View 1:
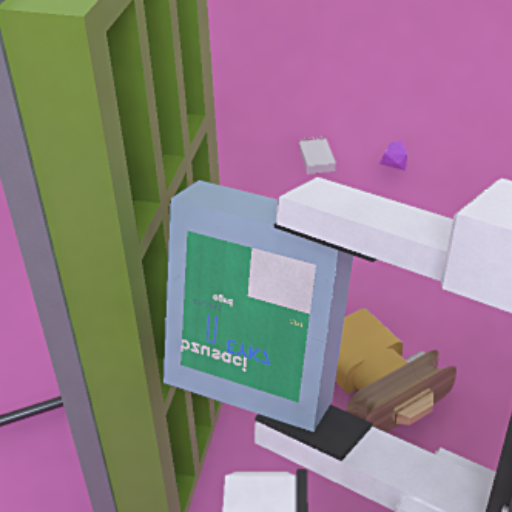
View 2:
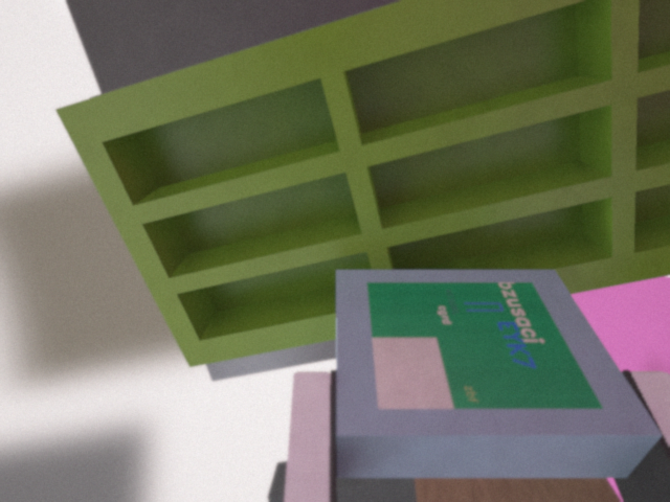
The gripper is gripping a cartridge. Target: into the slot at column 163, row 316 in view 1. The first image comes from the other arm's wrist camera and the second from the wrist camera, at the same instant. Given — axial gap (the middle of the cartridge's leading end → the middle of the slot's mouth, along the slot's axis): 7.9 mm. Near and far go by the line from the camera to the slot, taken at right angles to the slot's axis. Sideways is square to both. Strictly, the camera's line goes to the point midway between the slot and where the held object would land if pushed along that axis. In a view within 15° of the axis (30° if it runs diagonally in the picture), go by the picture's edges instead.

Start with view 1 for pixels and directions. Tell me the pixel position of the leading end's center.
(180, 283)
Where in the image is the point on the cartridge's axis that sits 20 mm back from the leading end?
(248, 303)
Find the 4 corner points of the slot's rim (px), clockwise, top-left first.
(162, 219), (180, 361), (164, 404), (141, 260)
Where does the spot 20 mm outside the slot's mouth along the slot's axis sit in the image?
(230, 325)
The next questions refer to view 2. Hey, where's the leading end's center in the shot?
(440, 291)
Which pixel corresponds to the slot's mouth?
(498, 252)
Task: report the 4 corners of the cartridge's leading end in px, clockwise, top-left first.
(336, 269), (554, 269), (537, 311), (336, 311)
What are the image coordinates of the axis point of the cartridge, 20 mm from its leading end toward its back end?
(458, 351)
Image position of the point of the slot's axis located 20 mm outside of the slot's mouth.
(524, 290)
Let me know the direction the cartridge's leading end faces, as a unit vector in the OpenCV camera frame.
[0.00, -0.60, 0.80]
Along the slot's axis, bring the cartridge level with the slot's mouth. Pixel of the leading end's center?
(436, 277)
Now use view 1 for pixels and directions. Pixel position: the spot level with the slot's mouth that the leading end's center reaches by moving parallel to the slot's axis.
(152, 280)
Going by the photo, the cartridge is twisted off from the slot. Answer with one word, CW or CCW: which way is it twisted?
CW
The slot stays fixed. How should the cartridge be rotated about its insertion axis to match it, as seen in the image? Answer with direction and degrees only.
counterclockwise 16 degrees
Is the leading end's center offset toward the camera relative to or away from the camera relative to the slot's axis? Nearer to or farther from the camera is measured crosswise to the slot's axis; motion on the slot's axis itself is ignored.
toward
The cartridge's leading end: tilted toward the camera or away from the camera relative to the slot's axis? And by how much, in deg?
away, 8 degrees
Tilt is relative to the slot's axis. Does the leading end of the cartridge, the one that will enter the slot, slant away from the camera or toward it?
away
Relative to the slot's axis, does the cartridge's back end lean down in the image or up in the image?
down
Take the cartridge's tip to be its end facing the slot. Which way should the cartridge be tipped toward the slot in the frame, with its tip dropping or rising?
dropping
